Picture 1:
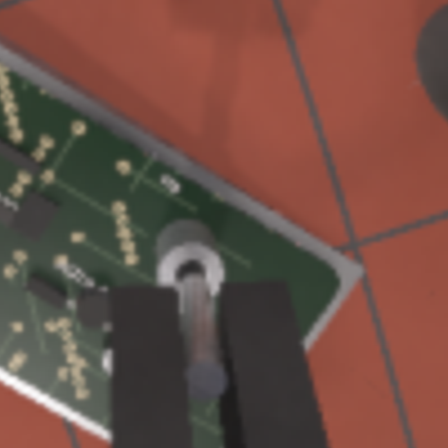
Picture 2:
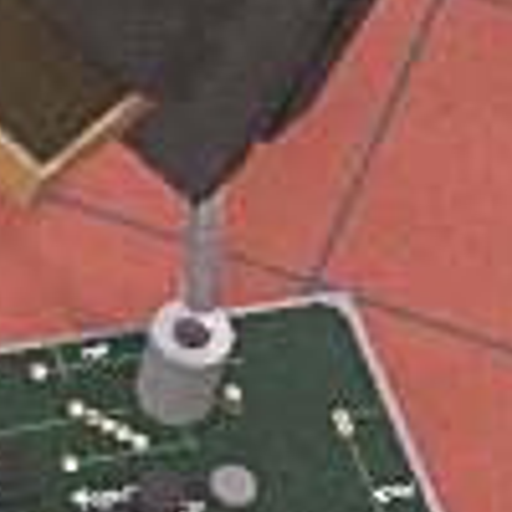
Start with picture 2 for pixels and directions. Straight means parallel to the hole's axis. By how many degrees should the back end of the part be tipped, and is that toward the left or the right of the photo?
9°, toward the right.

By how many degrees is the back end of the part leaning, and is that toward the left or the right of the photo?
9°, toward the left.
